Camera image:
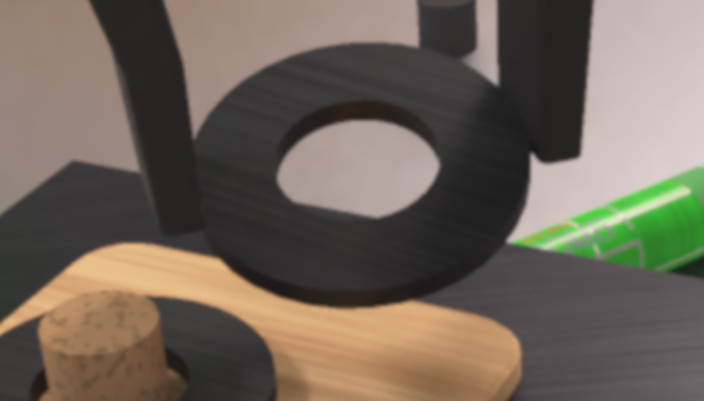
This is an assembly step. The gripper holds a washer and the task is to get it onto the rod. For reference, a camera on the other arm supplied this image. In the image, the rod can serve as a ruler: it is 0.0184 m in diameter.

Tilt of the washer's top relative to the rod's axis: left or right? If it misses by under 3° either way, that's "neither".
neither
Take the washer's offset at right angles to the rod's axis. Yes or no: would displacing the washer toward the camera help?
Yes
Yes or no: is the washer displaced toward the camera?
No
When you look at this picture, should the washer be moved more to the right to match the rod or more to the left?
left
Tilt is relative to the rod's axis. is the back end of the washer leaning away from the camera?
no
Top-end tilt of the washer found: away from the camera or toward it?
The top end is tilted 18.8° toward the camera.
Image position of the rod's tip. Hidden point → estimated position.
x=98, y=322
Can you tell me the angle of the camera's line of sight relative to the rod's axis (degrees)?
58.6
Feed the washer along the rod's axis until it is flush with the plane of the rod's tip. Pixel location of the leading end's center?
x=363, y=250
